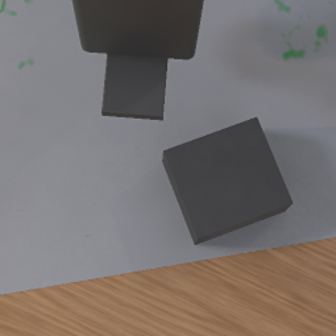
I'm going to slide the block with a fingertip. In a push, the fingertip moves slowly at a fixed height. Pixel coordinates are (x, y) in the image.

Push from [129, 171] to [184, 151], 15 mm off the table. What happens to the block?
It slides, and turns clockwise by about 30° (seen from above).
